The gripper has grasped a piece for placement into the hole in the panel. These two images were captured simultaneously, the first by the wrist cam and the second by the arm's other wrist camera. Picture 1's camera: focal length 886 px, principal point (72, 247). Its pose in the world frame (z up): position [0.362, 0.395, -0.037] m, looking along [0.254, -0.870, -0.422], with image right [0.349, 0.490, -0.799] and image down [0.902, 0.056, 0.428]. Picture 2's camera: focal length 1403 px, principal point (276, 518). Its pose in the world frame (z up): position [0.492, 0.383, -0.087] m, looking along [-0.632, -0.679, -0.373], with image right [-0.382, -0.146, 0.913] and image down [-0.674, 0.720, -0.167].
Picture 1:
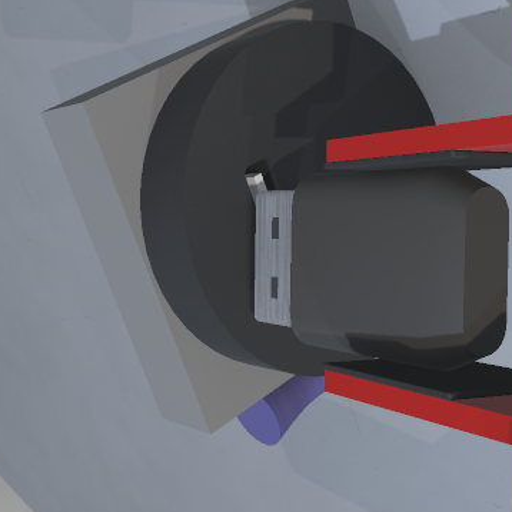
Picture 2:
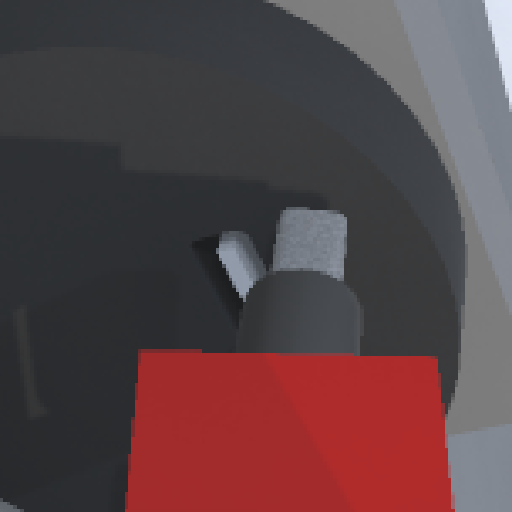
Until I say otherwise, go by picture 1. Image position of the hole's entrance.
(276, 221)

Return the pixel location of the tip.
(268, 256)

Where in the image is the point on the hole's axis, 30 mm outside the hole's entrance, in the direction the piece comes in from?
(405, 221)

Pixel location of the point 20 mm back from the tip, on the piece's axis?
(348, 261)

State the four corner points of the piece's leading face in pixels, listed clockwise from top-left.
(255, 190), (283, 191), (281, 320), (253, 321)

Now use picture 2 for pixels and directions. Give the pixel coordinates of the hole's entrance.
(261, 324)

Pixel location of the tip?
(307, 306)

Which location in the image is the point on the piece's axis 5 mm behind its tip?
(303, 339)

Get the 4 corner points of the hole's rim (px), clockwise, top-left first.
(184, 243), (244, 227), (331, 398), (275, 410)

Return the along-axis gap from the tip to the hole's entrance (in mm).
3.9

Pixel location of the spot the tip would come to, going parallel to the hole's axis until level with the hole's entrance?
(312, 282)

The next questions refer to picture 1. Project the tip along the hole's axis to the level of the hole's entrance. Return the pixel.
(254, 255)

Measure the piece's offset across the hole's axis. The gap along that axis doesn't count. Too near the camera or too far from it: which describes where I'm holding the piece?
Too near the camera.

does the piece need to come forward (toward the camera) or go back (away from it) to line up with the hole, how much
back, 5.0 mm

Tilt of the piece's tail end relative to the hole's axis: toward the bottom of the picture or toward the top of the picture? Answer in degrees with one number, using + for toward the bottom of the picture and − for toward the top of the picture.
1

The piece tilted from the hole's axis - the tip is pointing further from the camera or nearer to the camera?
Further

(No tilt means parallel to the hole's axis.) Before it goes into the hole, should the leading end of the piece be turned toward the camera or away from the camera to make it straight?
toward

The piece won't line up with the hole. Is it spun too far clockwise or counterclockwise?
It's spun 25° too far clockwise.

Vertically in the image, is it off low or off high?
Low
